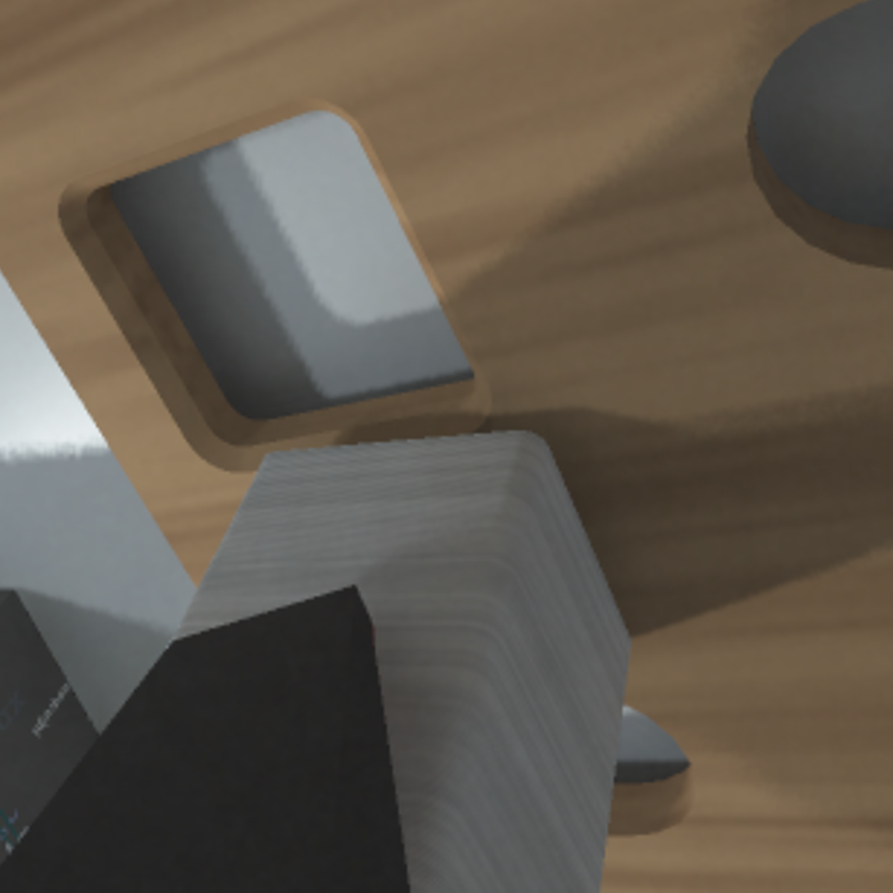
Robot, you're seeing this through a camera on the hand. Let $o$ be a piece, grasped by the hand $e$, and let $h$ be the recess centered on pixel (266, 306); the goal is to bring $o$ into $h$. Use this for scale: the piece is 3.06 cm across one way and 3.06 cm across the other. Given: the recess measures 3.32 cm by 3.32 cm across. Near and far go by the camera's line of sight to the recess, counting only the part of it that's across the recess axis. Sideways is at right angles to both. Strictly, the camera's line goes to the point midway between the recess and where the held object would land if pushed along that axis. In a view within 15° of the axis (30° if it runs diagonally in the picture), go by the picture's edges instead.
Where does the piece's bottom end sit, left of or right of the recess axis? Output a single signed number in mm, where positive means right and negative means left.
27.5
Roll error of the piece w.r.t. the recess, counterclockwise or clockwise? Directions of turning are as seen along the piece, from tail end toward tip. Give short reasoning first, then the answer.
Across its tip, its midline runs from (316, 555) to (591, 546)
Matched to the recess, that would run from (322, 564) to (586, 535)
So it's rolled about 5° clockwise
So: clockwise
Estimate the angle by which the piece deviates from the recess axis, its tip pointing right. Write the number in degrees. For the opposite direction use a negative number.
-4
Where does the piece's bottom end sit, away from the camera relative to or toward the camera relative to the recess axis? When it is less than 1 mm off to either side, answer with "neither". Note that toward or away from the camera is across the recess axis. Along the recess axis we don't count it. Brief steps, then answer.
Tip at (445, 551), recess at (266, 306)
Gap along the axis ≈ 2.7 mm
Pushed straight in, it lands at (452, 532)
Its miss has a component of 101.7 px away from the camera
Scale that way ≈ 7.25 px/mm
Offset = 101.7 / 7.25 = 14.0 mm
So: away
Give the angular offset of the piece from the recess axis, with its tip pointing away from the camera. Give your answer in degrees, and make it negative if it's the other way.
-4
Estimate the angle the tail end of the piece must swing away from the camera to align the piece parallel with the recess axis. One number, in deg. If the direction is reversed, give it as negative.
-4
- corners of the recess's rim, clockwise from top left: (63, 205), (331, 109), (482, 414), (214, 462)
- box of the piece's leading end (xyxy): [256, 427, 636, 651]
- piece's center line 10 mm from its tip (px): (420, 635)
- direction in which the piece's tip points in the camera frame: [0.30, -0.54, 0.79]
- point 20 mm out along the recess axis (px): (167, 432)
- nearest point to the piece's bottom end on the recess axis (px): (254, 321)
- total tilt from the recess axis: 6°
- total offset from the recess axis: 30.8 mm
